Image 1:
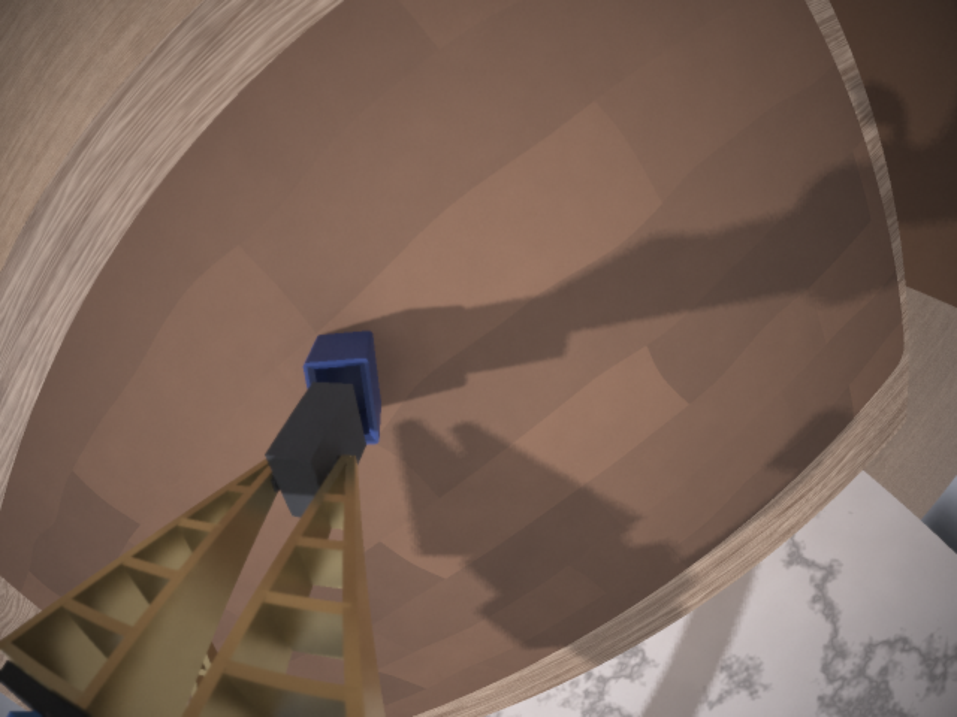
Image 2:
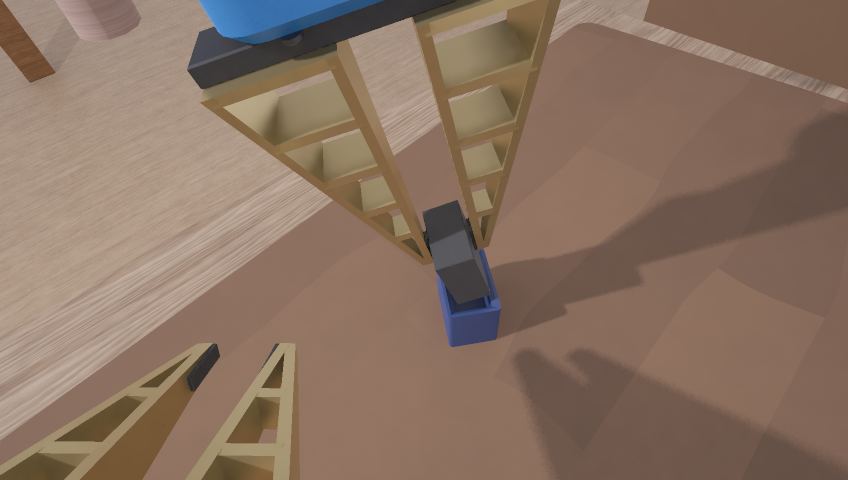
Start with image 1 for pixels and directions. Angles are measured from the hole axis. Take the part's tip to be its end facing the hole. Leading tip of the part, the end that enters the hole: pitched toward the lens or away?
Toward the lens
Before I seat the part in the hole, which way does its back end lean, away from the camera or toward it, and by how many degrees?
Away from the camera, by 13 degrees.
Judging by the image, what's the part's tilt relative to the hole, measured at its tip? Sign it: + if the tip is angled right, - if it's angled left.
11°
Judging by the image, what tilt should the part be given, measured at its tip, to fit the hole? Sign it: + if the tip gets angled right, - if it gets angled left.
-11°
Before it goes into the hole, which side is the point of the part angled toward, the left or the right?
It's angled toward the right.
